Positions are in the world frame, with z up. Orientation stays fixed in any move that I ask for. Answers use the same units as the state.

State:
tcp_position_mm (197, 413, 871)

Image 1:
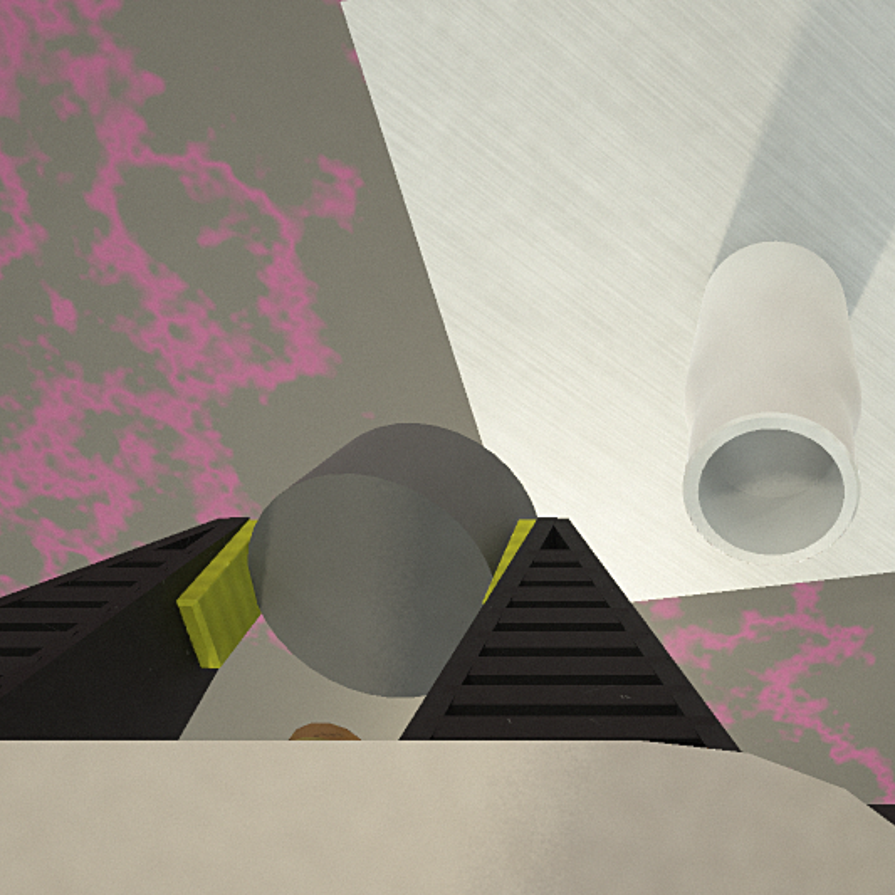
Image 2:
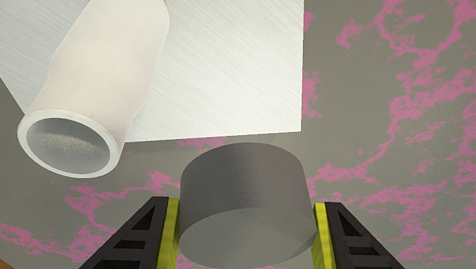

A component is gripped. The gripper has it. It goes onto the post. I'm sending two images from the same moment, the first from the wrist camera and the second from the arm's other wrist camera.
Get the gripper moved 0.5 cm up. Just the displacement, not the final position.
(0, 0, 5)
